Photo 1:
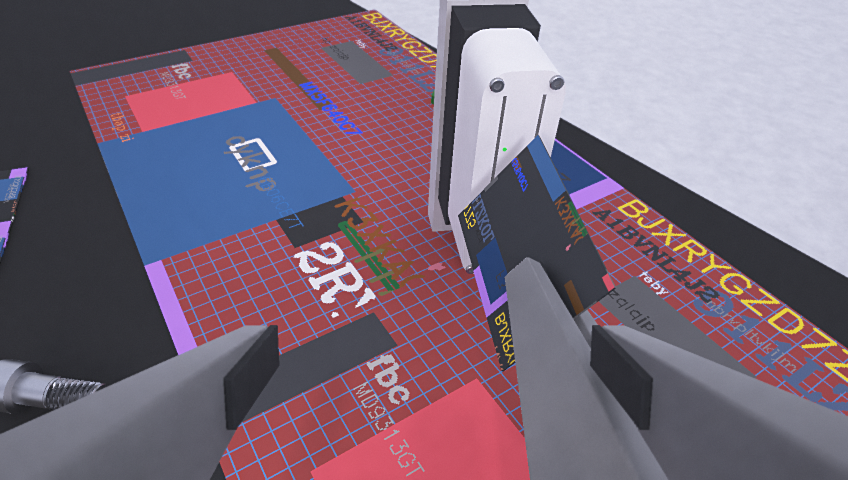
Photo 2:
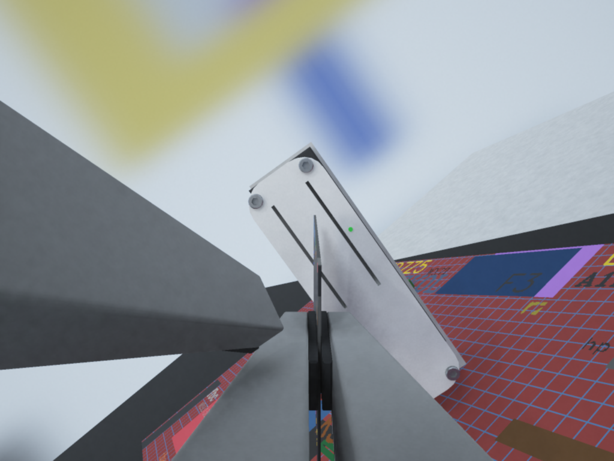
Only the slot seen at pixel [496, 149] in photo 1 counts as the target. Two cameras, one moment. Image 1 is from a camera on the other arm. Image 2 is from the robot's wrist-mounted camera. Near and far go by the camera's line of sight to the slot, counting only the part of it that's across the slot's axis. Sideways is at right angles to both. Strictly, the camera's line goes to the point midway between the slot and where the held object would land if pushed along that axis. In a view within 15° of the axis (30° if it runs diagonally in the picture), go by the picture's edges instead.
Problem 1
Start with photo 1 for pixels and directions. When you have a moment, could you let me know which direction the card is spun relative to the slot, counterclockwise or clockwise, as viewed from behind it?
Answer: Clockwise

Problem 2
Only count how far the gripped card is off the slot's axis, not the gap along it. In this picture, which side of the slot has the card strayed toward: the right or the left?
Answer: It has strayed toward the left.

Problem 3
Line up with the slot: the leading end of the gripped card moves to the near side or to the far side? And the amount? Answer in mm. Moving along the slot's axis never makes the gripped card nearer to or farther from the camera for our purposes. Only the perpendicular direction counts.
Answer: Near side, 5.2 mm

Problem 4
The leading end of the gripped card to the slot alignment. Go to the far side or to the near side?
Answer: Near side

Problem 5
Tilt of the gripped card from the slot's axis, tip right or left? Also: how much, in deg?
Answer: Right, 1 deg

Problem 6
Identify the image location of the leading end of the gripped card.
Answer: (496, 177)

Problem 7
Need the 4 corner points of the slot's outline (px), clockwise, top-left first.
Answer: (503, 97), (506, 97), (491, 194), (488, 194)

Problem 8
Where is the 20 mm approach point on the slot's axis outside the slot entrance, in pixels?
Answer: (508, 175)

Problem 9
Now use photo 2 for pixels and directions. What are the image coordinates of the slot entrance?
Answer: (309, 257)

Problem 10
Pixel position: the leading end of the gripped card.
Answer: (314, 279)

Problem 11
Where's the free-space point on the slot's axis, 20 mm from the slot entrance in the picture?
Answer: (309, 267)

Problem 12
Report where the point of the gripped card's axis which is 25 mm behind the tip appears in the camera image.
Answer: (315, 298)

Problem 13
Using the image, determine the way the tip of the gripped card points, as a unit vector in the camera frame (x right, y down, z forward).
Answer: [0.00, -0.17, 0.99]

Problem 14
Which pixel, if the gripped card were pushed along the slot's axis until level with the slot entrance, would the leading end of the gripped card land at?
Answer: (314, 273)

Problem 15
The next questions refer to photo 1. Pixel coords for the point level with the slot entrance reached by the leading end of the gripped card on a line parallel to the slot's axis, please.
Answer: (490, 162)

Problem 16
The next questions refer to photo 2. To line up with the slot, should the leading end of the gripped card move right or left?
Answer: Left

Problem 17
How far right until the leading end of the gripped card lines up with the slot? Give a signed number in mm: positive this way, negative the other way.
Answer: -2.1

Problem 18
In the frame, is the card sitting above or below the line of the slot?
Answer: Below

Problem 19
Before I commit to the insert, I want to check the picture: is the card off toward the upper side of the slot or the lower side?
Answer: It's off toward the lower side in the picture.
